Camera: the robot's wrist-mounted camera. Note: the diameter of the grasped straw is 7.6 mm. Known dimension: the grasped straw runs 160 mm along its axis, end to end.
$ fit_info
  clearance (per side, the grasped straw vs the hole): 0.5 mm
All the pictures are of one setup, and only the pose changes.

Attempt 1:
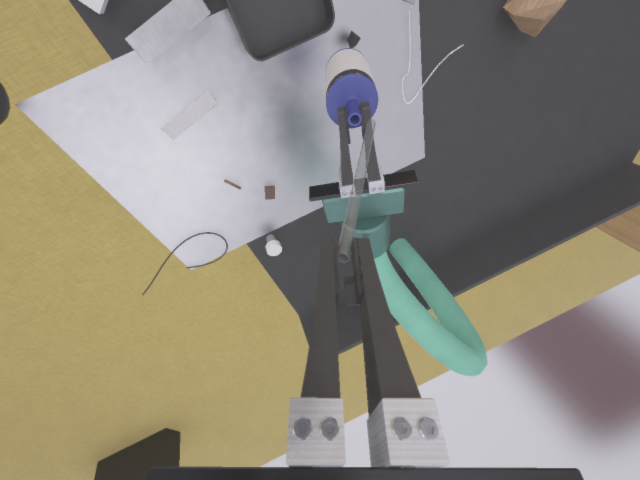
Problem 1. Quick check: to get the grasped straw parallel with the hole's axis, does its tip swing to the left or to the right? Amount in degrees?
left, 12°
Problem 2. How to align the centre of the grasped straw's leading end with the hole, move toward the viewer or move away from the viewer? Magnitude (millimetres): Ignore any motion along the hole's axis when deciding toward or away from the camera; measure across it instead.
toward, 7 mm
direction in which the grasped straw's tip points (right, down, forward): [0.22, -0.73, 0.65]

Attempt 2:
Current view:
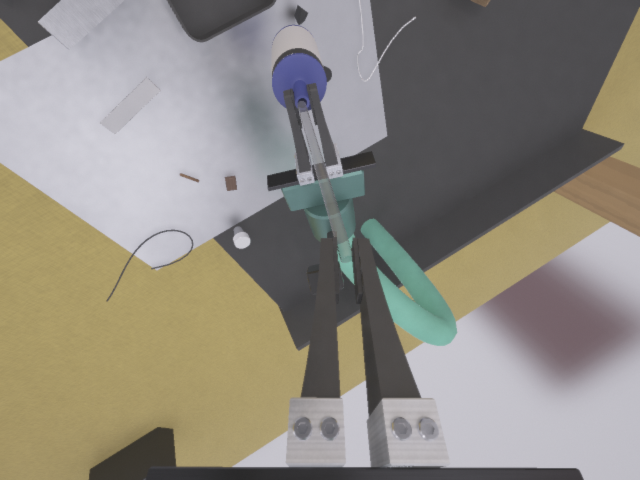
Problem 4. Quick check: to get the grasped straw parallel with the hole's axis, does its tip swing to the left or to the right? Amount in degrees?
right, 4°
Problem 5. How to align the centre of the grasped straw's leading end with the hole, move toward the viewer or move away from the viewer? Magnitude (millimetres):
toward, 1 mm
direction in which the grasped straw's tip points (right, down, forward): [-0.19, -0.80, 0.57]

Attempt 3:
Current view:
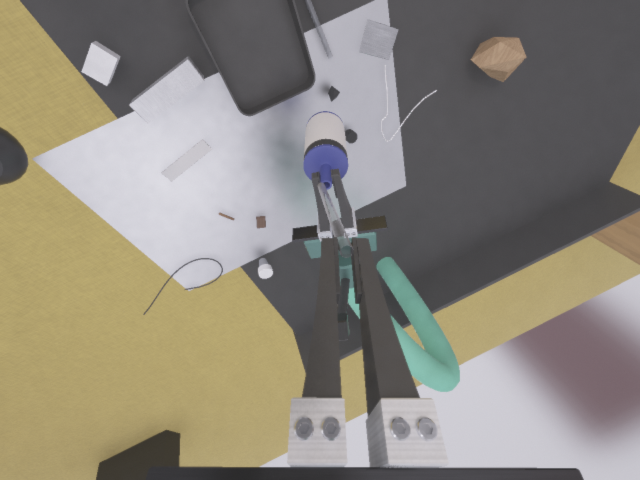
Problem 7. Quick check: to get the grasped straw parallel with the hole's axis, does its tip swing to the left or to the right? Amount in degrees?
right, 5°
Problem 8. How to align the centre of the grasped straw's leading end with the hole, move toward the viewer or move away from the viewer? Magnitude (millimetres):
away, 2 mm
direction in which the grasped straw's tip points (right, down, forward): [-0.08, -0.39, 0.92]
